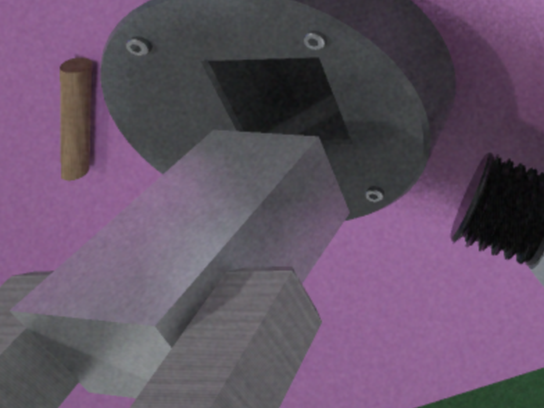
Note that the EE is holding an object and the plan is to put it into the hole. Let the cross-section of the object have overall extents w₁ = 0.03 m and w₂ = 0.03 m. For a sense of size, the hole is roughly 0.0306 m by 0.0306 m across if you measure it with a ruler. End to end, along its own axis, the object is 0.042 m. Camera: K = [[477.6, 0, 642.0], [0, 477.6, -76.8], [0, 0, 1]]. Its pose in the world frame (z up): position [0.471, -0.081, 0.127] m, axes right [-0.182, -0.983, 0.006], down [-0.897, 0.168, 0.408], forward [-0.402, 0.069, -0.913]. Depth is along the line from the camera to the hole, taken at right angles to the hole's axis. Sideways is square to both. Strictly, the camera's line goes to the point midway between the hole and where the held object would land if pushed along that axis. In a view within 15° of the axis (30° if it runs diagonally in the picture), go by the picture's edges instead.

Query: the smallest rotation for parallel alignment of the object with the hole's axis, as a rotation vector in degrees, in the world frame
[6, -1, 0]
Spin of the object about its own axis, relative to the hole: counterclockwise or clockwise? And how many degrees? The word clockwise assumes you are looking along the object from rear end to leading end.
1° clockwise
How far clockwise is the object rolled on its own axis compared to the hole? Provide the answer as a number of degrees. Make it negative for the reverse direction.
1
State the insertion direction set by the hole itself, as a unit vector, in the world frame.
[0.00, 0.00, -1.00]
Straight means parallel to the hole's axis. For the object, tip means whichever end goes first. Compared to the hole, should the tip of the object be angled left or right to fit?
Left.
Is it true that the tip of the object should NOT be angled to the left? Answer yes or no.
no
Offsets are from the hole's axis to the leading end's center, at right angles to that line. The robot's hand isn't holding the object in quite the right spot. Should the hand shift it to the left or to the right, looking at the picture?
It should shift it to the left.
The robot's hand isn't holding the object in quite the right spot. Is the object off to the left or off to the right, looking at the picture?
It's off to the right.
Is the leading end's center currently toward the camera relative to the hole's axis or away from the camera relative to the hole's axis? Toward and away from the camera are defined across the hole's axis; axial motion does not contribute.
Away
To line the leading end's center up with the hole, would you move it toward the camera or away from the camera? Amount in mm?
8.2 mm toward
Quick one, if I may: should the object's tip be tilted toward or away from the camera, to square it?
Away
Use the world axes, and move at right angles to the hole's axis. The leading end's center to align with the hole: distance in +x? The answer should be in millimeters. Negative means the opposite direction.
15.0
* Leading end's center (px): (284, 172)
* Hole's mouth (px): (280, 104)
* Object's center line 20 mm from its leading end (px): (219, 246)
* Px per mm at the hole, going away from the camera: 2.5
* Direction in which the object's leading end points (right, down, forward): [0.09, -0.41, 0.91]
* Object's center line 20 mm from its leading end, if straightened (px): (227, 247)
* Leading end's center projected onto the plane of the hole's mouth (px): (308, 141)
